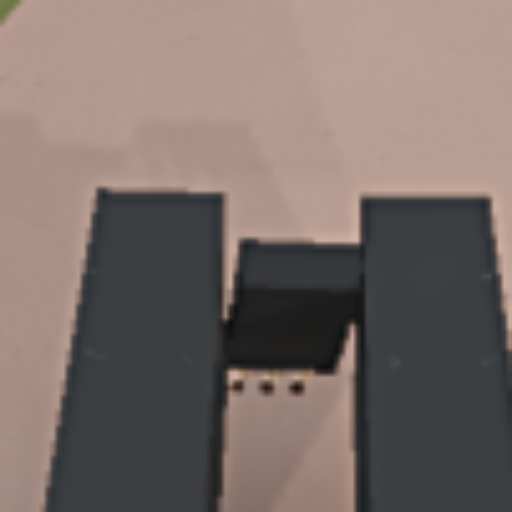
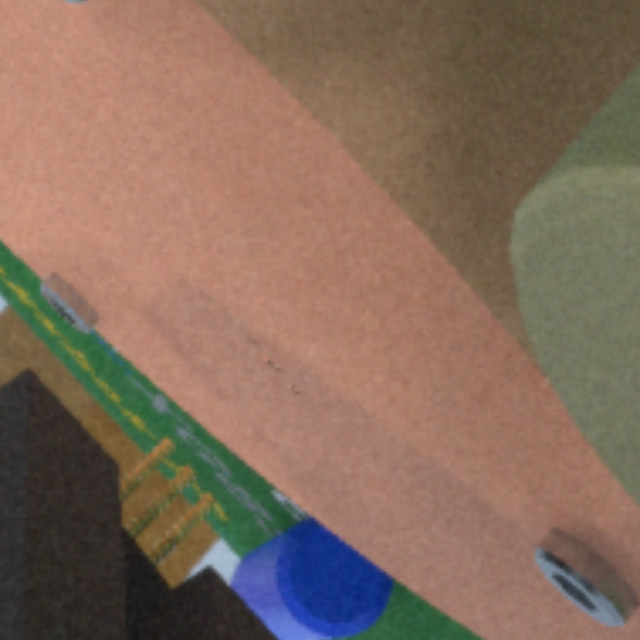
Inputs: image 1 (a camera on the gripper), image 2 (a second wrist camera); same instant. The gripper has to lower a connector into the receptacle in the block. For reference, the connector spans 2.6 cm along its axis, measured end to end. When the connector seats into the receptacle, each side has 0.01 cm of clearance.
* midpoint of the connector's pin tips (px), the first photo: [274, 375]
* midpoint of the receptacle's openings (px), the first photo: [267, 386]
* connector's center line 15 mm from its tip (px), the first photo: [289, 315]
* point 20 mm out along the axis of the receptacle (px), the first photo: [265, 308]
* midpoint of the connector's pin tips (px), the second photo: [191, 470]
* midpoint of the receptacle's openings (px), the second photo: [273, 365]
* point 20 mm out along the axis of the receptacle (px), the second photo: [78, 591]
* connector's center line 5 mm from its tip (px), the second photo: [138, 524]
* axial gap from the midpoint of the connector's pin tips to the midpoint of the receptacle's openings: 9 mm
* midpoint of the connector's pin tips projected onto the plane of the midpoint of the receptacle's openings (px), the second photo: [281, 365]
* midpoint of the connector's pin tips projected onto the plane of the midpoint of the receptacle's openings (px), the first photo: [275, 407]
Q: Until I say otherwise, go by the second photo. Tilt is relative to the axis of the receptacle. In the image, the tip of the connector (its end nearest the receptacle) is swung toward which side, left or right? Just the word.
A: right
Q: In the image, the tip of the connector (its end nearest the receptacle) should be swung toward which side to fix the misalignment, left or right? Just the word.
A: left
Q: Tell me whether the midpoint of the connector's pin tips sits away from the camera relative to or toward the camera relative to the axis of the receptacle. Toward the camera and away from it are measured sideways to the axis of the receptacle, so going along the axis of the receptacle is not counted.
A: toward
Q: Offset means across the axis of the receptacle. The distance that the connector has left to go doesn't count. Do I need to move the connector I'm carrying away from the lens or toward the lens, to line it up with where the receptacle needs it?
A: I need to move it away from the lens.
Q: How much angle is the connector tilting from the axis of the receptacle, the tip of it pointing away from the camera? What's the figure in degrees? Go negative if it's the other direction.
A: 2.4
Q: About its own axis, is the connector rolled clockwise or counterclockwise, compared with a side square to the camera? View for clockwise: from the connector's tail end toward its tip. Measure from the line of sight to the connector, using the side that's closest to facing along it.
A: clockwise
